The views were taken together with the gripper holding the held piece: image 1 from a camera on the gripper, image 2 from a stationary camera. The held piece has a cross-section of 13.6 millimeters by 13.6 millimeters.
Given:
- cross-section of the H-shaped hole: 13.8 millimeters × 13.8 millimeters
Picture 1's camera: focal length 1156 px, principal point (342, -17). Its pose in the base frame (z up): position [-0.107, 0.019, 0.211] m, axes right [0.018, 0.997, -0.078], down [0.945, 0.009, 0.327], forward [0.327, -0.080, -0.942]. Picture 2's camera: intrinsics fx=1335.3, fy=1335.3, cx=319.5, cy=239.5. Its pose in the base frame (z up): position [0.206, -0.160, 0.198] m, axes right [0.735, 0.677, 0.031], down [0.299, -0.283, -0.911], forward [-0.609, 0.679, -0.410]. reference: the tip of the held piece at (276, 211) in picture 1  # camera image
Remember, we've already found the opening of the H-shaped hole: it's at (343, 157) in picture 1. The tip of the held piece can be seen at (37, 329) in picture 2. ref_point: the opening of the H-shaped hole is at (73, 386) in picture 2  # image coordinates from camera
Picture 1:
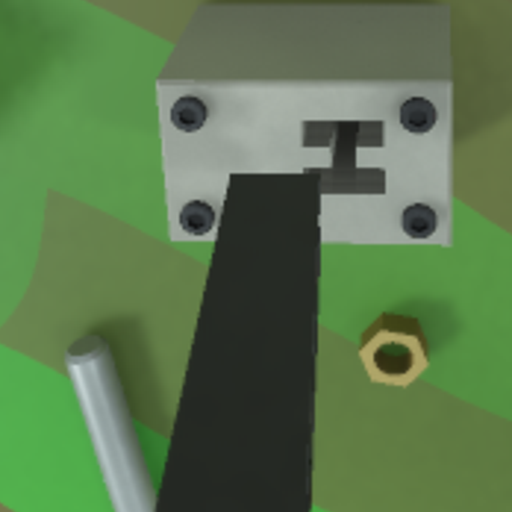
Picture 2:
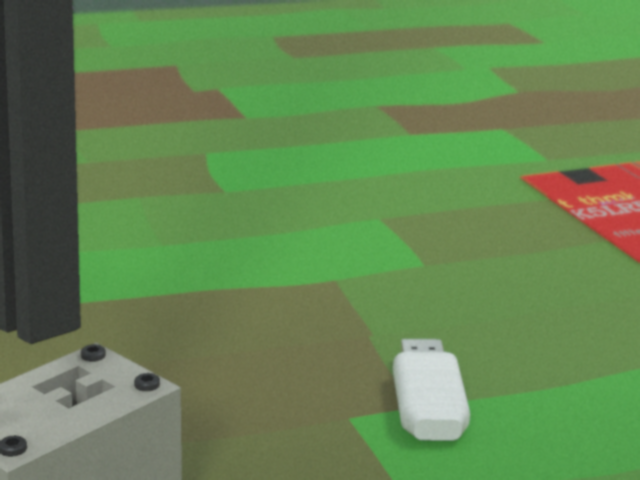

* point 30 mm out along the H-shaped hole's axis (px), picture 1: (327, 255)
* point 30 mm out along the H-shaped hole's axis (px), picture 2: (67, 271)
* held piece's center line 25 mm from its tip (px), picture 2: (34, 223)
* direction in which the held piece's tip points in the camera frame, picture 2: [-0.03, 0.95, 0.31]
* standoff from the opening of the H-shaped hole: 18.3 mm
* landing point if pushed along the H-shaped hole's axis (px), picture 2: (42, 400)
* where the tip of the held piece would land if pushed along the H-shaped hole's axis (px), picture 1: (290, 156)
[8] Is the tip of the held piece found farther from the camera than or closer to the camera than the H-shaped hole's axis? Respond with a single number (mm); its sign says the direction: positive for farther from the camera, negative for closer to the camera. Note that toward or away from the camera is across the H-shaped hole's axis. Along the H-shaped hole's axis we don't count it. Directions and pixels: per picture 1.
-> 1.8
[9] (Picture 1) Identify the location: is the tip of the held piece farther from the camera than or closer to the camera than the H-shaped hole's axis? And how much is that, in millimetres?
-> 1.8 mm farther
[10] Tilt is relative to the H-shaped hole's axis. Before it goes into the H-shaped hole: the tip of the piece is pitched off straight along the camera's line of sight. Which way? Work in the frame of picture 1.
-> Away from the lens
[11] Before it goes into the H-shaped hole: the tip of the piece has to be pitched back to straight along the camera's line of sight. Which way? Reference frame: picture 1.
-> Toward the lens
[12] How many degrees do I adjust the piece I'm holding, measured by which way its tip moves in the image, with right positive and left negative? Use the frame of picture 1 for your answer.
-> 4°
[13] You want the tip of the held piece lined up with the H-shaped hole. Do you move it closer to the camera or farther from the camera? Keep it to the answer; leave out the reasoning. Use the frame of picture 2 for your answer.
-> farther
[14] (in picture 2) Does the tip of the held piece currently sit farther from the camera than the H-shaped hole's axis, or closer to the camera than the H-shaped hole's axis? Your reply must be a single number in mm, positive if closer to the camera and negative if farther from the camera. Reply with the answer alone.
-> 5.1
